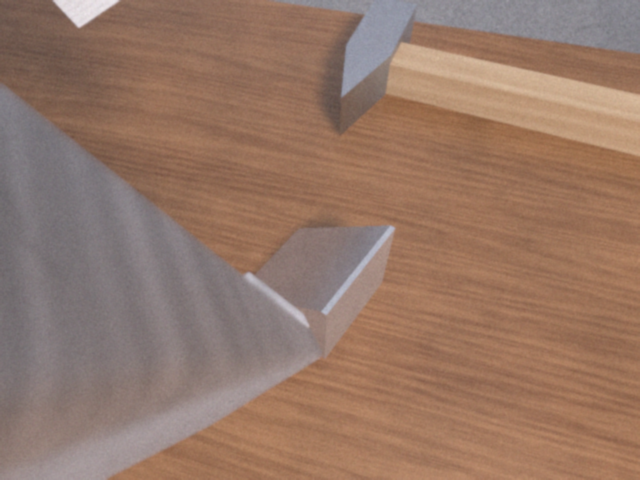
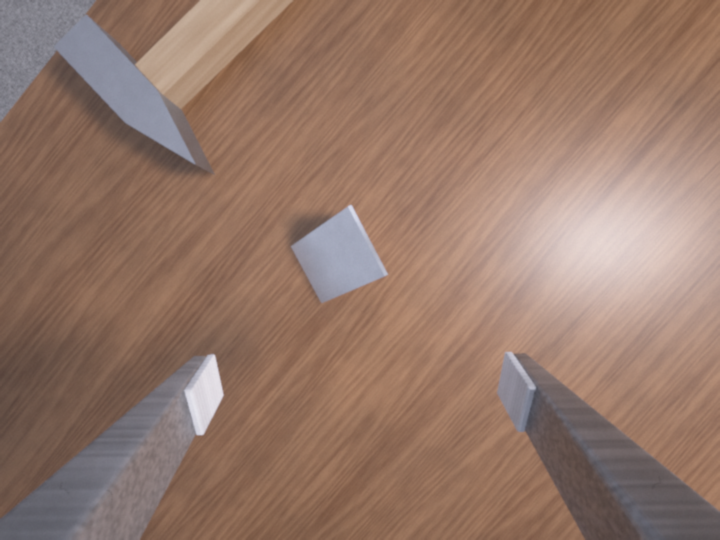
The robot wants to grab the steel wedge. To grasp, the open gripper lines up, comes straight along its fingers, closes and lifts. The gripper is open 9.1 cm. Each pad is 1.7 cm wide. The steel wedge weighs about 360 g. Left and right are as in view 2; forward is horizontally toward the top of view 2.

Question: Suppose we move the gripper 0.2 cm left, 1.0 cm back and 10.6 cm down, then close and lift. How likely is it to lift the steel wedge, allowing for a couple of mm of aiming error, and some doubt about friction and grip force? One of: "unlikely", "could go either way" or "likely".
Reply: unlikely
